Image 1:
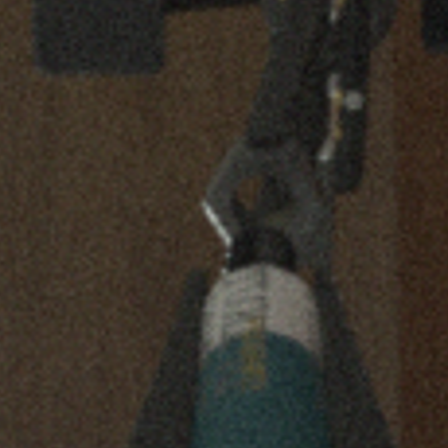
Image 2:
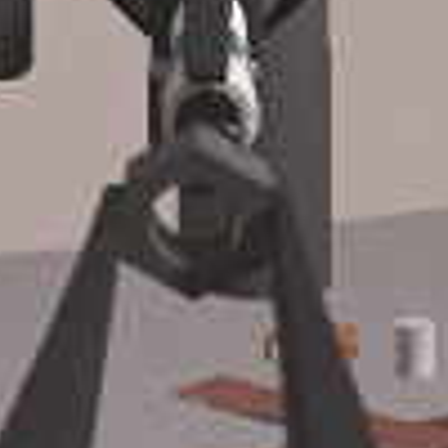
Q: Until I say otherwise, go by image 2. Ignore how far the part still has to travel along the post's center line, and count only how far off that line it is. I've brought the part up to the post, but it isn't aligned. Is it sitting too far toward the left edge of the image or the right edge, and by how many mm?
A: The left edge, 1.5 mm

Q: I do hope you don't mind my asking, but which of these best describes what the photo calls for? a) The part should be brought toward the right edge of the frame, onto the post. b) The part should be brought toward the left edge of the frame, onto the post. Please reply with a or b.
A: a
